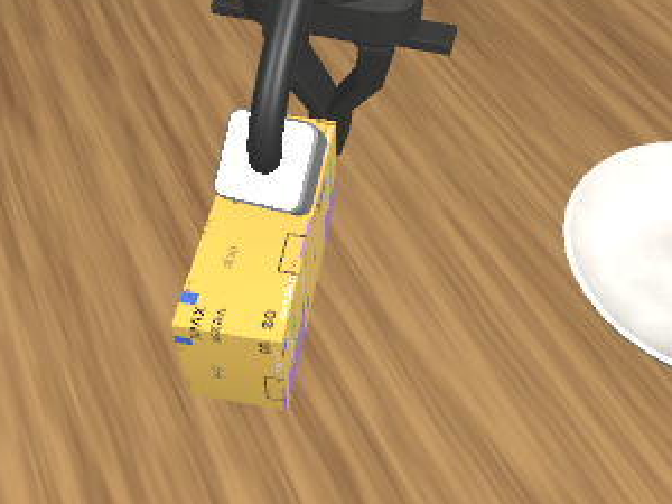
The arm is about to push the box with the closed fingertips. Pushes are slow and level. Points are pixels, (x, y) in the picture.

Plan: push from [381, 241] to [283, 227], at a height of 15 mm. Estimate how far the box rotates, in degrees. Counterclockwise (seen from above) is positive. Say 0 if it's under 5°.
34
